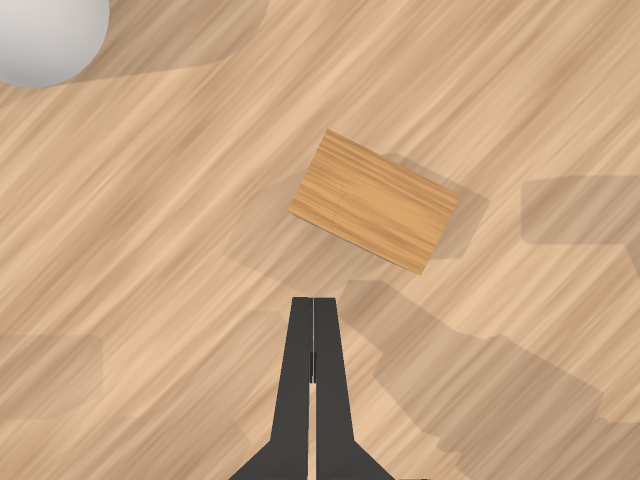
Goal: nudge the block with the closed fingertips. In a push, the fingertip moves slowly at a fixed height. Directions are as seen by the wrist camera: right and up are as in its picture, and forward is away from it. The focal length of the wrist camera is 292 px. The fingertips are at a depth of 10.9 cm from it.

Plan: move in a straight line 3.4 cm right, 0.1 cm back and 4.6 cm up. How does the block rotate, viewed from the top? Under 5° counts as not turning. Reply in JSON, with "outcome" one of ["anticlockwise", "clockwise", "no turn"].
{"outcome": "anticlockwise"}

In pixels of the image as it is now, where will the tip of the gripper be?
(404, 190)

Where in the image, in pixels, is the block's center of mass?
(363, 207)
